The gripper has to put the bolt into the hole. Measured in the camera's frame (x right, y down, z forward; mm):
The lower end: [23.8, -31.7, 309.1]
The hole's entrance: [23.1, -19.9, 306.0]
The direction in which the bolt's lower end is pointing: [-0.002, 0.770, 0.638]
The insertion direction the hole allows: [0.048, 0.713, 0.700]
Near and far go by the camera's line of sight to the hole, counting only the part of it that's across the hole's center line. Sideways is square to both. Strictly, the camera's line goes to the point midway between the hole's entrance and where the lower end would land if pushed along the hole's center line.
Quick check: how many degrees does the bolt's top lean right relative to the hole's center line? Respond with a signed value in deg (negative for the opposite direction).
3
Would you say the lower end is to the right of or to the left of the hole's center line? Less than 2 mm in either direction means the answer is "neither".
neither
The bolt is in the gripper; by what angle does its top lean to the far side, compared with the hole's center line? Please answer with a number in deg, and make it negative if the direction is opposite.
5
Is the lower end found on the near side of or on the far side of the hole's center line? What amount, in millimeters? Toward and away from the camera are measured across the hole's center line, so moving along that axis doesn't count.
Far side, 11 mm
